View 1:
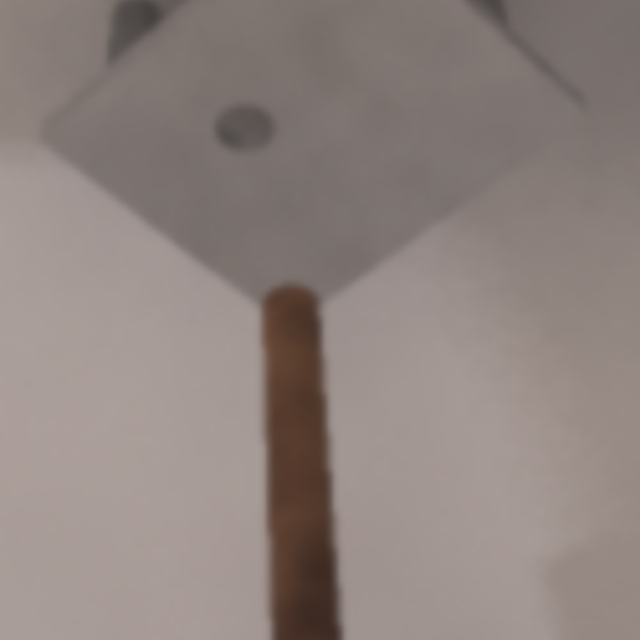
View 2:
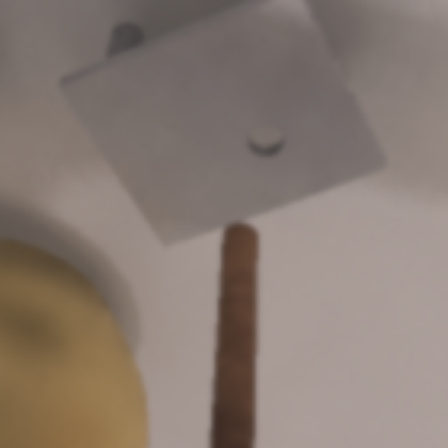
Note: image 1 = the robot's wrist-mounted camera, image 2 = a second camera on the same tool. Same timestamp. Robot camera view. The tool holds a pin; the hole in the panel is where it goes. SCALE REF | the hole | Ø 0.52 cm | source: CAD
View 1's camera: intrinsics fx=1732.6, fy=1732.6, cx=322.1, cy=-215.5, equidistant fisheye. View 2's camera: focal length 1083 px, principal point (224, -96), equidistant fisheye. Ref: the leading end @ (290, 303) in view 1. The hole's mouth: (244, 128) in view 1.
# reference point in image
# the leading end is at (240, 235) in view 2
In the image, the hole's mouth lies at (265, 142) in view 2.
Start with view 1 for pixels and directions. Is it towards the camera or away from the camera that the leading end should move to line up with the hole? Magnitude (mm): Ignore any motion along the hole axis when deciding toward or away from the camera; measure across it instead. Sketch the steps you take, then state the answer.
View 1: leading end at (290, 303), hole at (244, 128)
View 2: leading end at (240, 235), hole at (265, 142)
Let g be the gap along the axis, d the offset away from view 1's camera, and s the offset to the right in view 1
s ≈ 3.3 mm
In view 1 it looks 13.6 mm out along the axis: 0.61 g + 0.8 d - 0.01 s = 13.6
In view 2 it looks 11.6 mm out along the axis: 0.58 g - 0.78 d - 0.25 s = 11.6
Solving: g = 21.9 mm, d = 0.3 mm
Answer: 0.3 mm towards
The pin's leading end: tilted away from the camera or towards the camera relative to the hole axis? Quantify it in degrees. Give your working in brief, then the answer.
If it were straight, the pin would be seen about 43° from end-on
It's seen about 43° from end-on
Its rear end leans 43 - 43 = 0°
Answer: 0°
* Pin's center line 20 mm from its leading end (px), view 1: (299, 500)
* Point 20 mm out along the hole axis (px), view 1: (246, 283)
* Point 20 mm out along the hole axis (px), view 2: (265, 233)
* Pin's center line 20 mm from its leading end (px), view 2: (236, 351)
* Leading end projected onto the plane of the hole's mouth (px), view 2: (244, 134)
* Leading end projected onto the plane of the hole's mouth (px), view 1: (283, 130)
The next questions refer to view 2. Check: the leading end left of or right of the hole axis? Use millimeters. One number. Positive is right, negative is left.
-3.1
